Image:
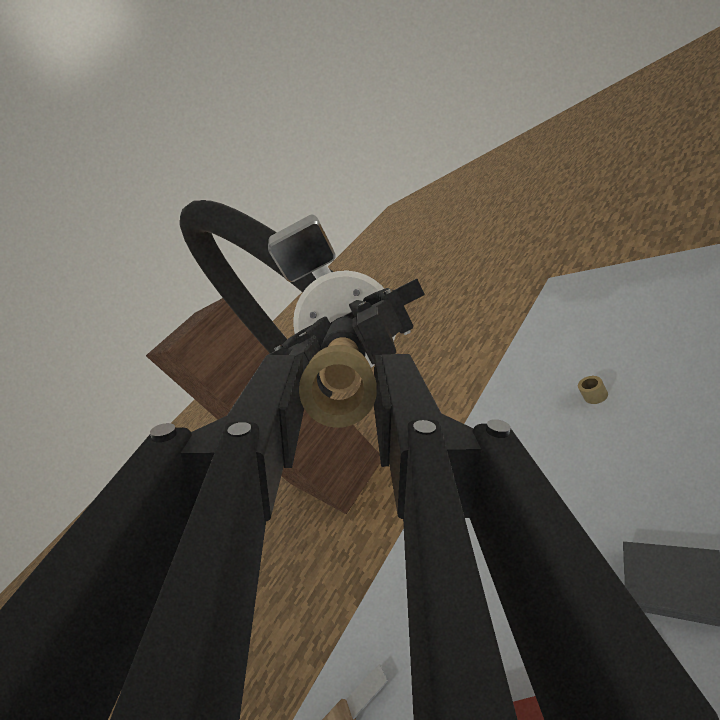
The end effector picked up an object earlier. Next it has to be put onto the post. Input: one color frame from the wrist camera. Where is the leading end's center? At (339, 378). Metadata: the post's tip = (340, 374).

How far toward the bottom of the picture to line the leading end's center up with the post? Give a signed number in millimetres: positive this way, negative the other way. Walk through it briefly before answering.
Leading end at (339, 378), post at (340, 374)
Gap along the axis ≈ 4.6 mm
Pushed straight on, it lands at (339, 374)
Its miss has a component of 0.2 px toward the bottom of the picture
Scale that way ≈ 2.75 px/mm
Offset = 0.2 / 2.75 = 0.1 mm
Answer: -0.1
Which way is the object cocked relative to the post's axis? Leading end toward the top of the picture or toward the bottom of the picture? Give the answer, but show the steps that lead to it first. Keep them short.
Leading end at (339, 378)
10 mm back along its center line: (338, 383)
If it were straight, that would be at (338, 386)
The difference has a component of 2.2 px toward the top of the picture
At about 3.06 px/mm, that's 2.2 / 3.06 = 0.7 mm
Its tail end leans asin(0.7 / 10) = 4° that way, so its leading end points toward the bottom of the picture
Answer: Down
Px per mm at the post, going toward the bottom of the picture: 2.8
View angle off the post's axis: 14°
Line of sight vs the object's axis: 11°
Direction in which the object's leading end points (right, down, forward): [-0.04, -0.14, 0.99]
